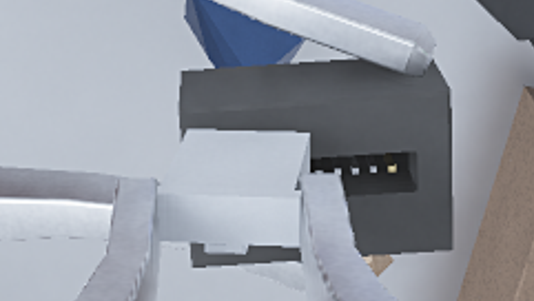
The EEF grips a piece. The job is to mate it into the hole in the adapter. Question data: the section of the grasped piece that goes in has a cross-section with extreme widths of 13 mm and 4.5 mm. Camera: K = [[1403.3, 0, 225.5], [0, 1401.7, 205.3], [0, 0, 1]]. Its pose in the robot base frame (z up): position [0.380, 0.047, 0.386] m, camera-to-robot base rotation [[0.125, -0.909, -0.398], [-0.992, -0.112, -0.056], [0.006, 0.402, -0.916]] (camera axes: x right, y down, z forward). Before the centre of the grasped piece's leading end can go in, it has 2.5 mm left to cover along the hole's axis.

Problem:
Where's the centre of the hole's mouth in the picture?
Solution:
[357, 175]
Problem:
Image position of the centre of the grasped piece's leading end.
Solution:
[249, 149]
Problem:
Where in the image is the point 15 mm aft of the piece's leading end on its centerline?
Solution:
[229, 205]
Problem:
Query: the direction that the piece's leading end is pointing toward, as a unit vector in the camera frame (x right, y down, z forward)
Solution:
[0.15, -0.40, 0.91]
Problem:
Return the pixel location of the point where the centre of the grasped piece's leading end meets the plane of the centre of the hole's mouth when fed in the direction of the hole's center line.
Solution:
[248, 142]
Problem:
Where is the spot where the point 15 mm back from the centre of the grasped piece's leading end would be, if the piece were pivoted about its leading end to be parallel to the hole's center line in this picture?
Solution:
[253, 199]
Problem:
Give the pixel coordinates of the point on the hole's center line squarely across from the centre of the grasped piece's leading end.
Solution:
[359, 183]
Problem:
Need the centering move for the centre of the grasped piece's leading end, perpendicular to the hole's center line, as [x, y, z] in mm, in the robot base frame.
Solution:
[-2.4, -12.3, 0.1]
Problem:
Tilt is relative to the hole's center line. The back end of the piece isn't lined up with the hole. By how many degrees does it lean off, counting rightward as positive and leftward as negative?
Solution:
-9°
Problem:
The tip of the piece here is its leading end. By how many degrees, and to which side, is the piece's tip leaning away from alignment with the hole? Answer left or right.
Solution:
9 degrees, right
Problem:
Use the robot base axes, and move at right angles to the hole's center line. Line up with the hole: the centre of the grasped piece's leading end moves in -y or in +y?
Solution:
-y
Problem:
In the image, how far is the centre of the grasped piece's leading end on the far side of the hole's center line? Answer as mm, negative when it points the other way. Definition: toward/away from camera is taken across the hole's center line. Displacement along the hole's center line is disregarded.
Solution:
-6.1
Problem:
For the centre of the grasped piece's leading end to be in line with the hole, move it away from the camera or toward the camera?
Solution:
Away
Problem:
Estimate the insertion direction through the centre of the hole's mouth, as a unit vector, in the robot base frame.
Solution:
[-0.05, 0.00, -1.00]
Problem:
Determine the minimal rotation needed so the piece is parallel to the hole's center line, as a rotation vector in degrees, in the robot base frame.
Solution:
[9, 4, 0]
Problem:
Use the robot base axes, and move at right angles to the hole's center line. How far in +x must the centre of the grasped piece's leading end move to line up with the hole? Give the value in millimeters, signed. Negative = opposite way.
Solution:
-2.4
